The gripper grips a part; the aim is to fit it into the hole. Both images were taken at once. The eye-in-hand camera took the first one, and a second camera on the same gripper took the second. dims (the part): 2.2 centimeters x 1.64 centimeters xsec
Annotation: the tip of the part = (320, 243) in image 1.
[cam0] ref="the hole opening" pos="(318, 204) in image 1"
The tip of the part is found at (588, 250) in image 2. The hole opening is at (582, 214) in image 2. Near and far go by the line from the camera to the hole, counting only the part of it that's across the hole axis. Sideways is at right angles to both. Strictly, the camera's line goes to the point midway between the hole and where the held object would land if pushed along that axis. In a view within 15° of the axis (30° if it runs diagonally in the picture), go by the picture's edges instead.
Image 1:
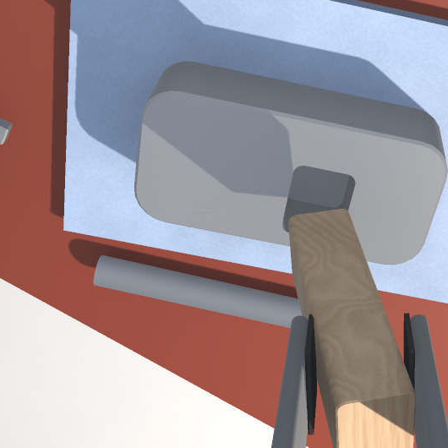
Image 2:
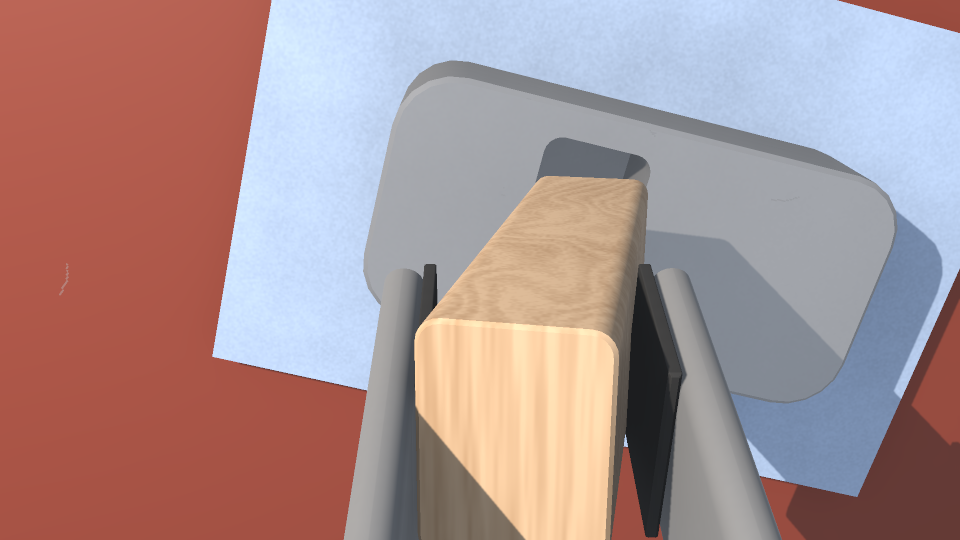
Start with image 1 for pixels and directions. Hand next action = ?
Tilt the part's rear end 13 deg left and 2 deg towards the camera, pivoting on its tip. Roll it 14 deg clockwise, as seen from its rear end. Shift the part 0.0014 m left. Then slide it straight in.
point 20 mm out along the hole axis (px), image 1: (314, 243)
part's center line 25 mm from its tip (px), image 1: (338, 305)
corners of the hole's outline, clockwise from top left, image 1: (295, 163), (357, 176), (339, 242), (280, 231)
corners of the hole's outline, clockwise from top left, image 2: (548, 133), (655, 159), (613, 290), (512, 266)
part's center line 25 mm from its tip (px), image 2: (568, 302)
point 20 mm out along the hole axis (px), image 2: (597, 251)
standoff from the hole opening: 0.0200 m
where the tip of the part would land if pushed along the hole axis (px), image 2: (574, 213)
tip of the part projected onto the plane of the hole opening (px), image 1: (322, 204)

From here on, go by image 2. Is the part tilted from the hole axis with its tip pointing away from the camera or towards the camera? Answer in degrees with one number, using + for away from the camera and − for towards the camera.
8

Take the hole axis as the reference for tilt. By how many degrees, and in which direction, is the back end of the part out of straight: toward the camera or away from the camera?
8°, toward the camera
